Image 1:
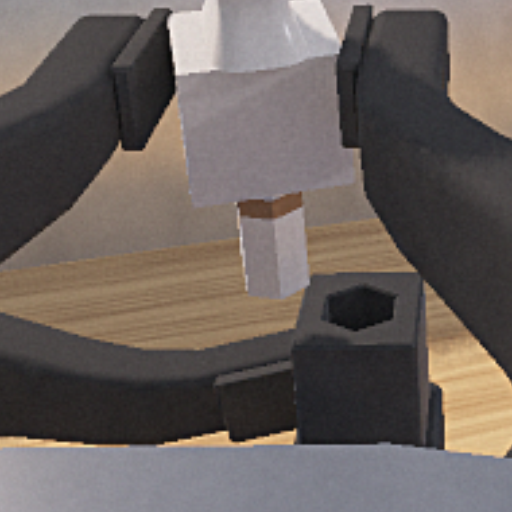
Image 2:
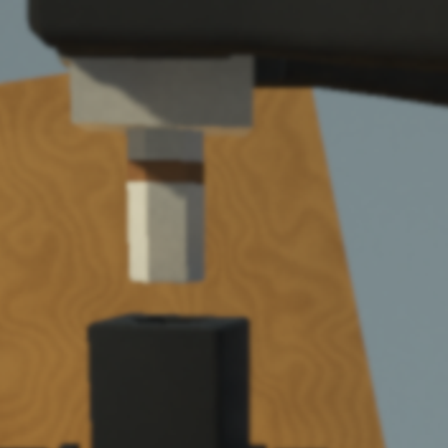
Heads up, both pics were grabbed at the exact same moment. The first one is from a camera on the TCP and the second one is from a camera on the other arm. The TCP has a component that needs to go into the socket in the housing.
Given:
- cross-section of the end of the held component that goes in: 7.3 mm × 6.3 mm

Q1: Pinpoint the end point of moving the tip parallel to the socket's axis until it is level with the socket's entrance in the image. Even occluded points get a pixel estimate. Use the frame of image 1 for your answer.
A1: [280, 320]
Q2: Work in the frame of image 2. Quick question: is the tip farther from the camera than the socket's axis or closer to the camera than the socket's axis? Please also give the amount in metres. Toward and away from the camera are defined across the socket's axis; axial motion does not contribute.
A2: closer, 0.0085 m
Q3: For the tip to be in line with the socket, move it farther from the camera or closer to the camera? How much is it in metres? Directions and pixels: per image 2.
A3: farther, 0.0085 m
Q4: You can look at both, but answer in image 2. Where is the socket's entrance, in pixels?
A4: [171, 319]
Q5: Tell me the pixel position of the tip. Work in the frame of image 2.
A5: [168, 280]
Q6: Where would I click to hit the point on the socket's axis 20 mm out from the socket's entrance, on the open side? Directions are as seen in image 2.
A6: [168, 125]
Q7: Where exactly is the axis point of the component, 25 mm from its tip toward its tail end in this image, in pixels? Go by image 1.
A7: [255, 61]
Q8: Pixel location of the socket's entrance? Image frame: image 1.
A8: [359, 306]
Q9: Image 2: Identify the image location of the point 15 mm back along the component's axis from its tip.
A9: [165, 123]
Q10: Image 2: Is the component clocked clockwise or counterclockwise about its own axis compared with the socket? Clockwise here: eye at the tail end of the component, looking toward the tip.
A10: counterclockwise
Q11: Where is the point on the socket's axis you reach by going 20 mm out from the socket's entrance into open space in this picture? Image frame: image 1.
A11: [347, 139]
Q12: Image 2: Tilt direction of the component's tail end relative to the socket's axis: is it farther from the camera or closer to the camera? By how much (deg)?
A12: 0.0°
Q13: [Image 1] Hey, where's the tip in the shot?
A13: [276, 282]
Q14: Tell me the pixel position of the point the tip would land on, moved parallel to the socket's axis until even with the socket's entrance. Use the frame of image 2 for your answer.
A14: [168, 328]
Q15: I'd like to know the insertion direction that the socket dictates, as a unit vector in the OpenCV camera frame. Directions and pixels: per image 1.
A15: [0.03, 0.93, 0.36]
